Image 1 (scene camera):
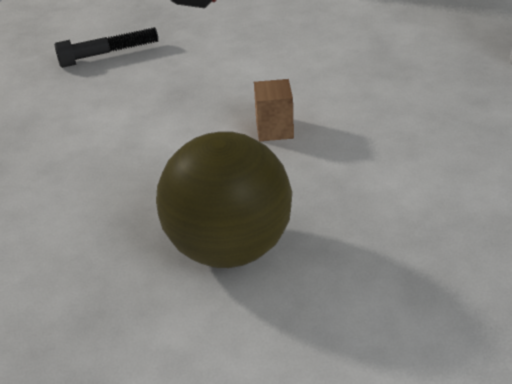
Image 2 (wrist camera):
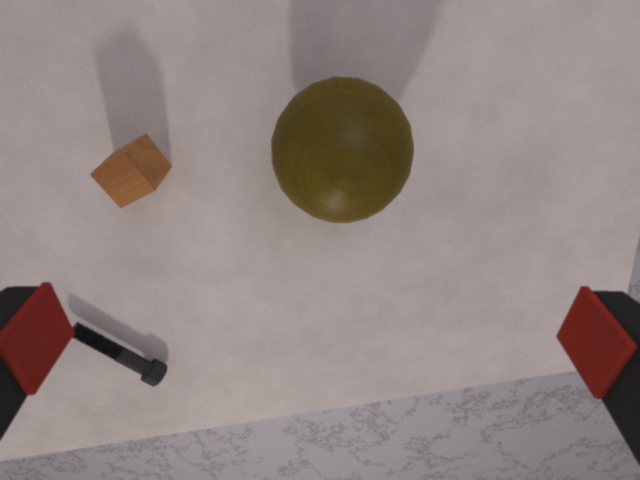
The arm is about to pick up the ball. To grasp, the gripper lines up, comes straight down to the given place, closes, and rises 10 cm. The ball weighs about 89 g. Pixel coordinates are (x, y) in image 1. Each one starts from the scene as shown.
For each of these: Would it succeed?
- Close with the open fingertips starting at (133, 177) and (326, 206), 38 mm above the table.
Yes.
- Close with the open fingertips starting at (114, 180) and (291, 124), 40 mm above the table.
No.
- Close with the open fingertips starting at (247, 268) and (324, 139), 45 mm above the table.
No.
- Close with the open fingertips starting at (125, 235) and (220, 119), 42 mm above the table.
No.
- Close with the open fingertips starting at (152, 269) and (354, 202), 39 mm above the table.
No.
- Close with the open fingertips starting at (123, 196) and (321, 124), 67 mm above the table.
No.
